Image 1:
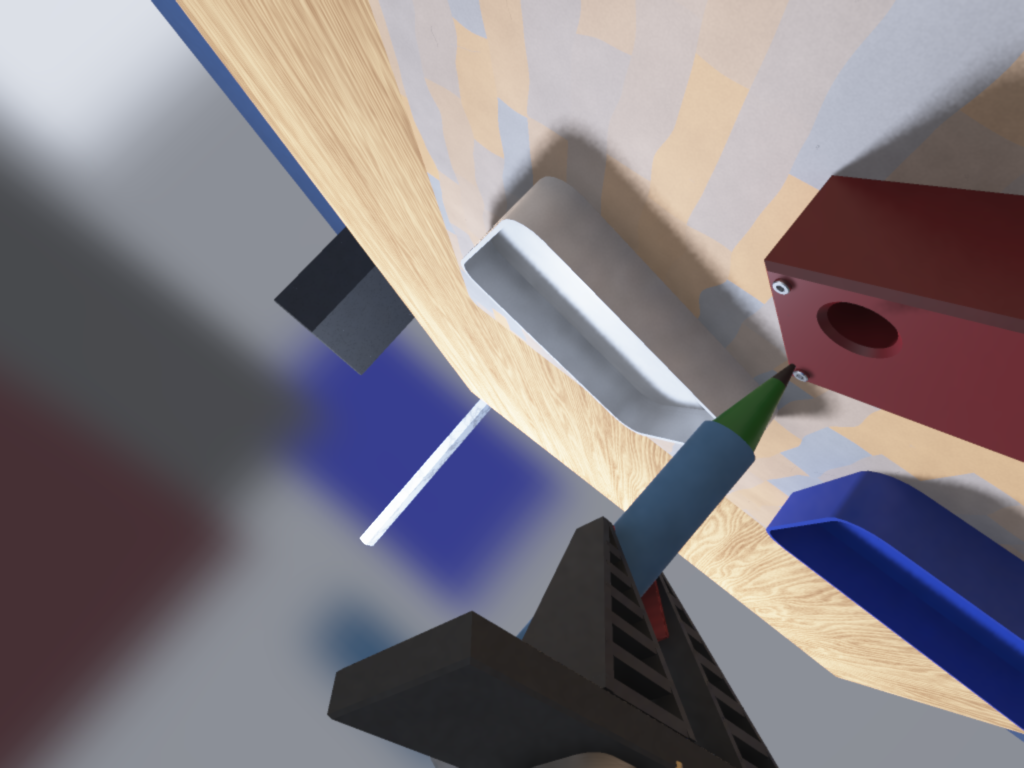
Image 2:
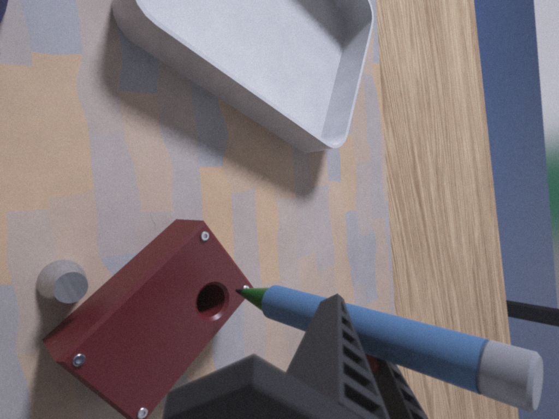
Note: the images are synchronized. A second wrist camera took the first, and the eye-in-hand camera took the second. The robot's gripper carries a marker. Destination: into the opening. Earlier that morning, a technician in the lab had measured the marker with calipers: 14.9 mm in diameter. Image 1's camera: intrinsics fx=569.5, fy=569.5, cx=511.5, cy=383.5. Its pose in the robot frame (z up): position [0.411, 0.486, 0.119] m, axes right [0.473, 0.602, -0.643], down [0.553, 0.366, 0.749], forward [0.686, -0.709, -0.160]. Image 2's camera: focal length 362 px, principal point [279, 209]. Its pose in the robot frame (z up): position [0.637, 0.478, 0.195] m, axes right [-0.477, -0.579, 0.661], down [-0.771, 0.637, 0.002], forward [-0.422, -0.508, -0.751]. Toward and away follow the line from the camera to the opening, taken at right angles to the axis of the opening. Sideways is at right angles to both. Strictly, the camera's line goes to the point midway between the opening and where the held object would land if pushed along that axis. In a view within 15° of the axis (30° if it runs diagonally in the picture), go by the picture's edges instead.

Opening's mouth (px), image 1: [857, 330]
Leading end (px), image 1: [793, 365]
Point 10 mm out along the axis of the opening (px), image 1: [834, 361]
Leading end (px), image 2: [236, 290]
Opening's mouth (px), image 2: [212, 301]
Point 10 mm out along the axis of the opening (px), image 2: [223, 305]
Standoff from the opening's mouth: 13.6 mm
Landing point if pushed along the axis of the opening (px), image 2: [221, 285]
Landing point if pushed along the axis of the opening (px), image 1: [823, 325]
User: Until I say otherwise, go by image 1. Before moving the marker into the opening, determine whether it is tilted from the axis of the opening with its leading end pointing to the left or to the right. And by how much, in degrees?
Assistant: Right, 3°
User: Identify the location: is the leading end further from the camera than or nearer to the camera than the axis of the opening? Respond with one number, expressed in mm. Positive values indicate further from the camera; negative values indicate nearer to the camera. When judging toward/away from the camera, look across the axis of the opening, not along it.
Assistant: 5.5
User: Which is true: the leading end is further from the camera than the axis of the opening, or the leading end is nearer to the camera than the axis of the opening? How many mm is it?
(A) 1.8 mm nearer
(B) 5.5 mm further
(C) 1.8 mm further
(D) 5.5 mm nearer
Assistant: B
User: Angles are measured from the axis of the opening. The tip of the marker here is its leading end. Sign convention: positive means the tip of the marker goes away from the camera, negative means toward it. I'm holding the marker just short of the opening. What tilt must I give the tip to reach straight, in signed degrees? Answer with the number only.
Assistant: -3
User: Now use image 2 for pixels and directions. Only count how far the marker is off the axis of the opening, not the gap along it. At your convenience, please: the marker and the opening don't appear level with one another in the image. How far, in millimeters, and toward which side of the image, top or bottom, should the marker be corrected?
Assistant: Toward the bottom, 8.7 mm
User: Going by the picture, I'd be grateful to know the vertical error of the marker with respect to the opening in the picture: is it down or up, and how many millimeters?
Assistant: Up, 8.7 mm
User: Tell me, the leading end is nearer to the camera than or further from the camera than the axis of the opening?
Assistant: Further
